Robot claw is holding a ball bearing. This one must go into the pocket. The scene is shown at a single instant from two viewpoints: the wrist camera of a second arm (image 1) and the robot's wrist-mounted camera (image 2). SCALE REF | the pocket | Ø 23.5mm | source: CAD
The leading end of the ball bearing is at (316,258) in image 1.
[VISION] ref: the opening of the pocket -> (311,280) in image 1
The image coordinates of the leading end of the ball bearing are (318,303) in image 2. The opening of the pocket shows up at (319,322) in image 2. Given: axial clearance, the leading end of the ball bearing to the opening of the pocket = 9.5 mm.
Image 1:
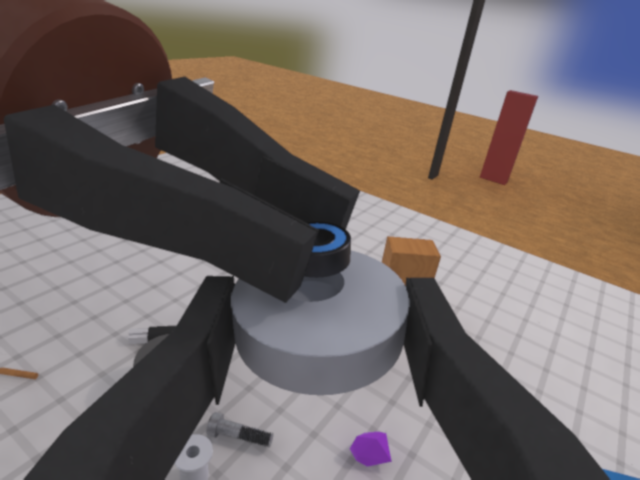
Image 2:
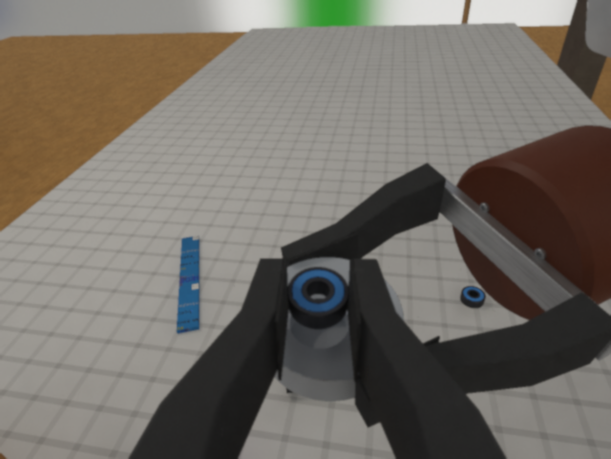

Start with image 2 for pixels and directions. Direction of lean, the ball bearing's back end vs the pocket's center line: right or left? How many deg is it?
0 deg
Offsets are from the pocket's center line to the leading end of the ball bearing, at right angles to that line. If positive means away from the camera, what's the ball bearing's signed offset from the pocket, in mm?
+2 mm
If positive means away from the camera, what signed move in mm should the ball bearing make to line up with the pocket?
-2 mm
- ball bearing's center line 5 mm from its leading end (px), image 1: (316,245)
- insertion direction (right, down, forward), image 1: [-0.02, 0.86, 0.50]
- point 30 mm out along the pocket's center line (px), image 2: (319,271)
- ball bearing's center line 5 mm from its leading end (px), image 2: (318,295)
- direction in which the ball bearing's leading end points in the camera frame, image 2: [0.02, 0.72, 0.70]
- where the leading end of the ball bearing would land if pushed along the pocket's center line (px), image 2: (318,318)
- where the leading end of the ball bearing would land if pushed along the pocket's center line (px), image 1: (316,281)
